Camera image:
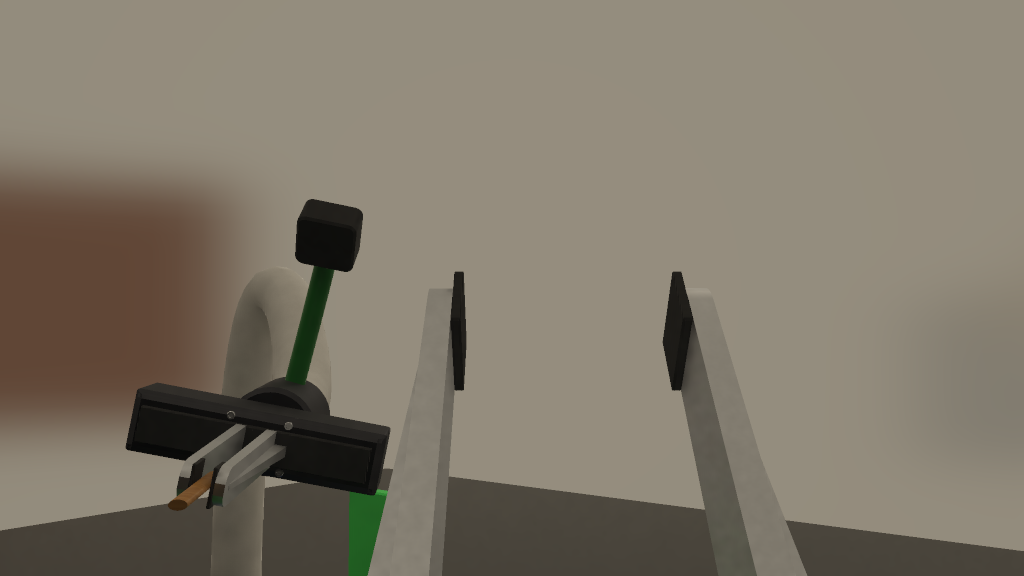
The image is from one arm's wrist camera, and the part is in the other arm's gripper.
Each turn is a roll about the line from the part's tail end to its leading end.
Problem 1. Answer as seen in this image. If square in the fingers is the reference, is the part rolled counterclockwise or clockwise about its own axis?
counterclockwise
